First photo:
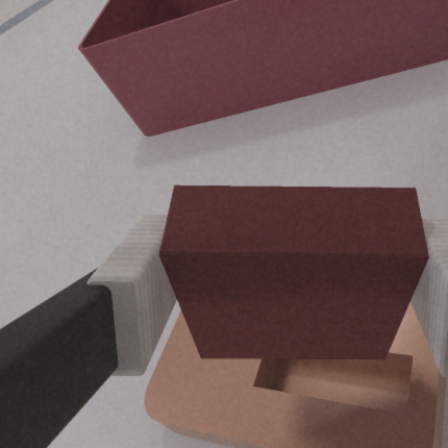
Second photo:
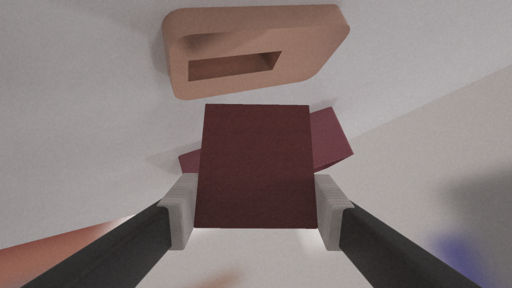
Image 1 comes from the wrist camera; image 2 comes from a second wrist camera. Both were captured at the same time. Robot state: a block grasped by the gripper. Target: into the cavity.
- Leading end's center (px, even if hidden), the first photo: [293, 330]
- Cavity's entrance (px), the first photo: [330, 371]
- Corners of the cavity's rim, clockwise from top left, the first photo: [268, 336], [413, 355], [406, 414], [252, 386]
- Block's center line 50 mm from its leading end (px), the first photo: [294, 251]
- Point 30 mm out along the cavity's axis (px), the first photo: [303, 335]
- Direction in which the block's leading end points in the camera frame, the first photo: [-0.02, 0.66, 0.75]
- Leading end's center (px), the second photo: [257, 111]
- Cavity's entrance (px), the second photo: [235, 66]
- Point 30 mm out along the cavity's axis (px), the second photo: [251, 108]
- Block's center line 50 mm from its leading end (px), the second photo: [256, 197]
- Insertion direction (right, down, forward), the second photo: [-0.34, -0.91, 0.24]
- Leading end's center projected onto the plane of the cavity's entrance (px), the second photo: [239, 65]
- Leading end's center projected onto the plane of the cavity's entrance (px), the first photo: [323, 369]
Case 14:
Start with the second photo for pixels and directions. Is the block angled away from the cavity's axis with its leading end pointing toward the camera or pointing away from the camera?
Away
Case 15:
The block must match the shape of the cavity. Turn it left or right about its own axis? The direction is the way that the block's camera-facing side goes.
Right
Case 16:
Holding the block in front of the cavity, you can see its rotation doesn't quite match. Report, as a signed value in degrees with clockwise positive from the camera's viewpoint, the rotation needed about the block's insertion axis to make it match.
+15 degrees
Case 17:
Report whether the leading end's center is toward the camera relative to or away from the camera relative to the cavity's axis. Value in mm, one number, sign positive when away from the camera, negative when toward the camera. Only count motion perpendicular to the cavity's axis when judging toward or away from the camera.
1.4
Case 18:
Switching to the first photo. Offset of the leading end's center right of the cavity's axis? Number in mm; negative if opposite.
-2.6
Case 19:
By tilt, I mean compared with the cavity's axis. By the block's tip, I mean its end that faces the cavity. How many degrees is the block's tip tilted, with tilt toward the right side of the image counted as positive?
-20°
